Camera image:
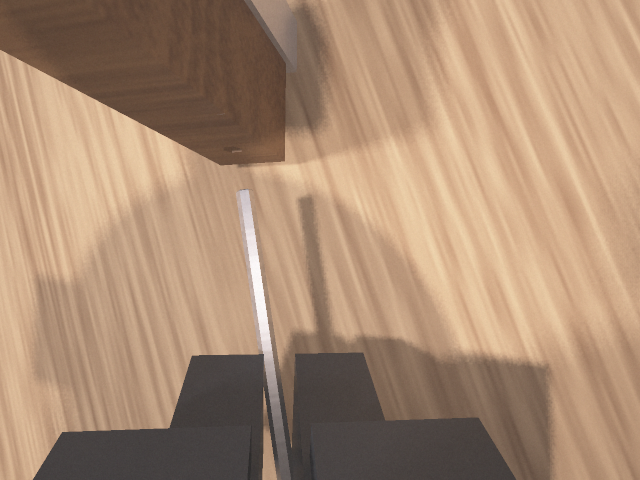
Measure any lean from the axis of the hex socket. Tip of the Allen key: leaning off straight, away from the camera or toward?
Away

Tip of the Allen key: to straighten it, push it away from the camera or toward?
Toward

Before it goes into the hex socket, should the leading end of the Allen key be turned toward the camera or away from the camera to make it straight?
toward

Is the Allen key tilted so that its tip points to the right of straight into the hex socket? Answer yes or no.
no

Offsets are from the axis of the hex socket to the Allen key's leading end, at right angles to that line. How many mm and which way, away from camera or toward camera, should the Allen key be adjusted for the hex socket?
1.7 mm away from the camera.

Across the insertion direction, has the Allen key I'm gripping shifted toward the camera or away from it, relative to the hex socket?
It has shifted toward the camera.

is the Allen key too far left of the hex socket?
no

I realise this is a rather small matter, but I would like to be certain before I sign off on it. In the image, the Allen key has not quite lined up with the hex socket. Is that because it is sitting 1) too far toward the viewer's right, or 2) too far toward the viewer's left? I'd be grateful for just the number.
1

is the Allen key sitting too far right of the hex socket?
yes
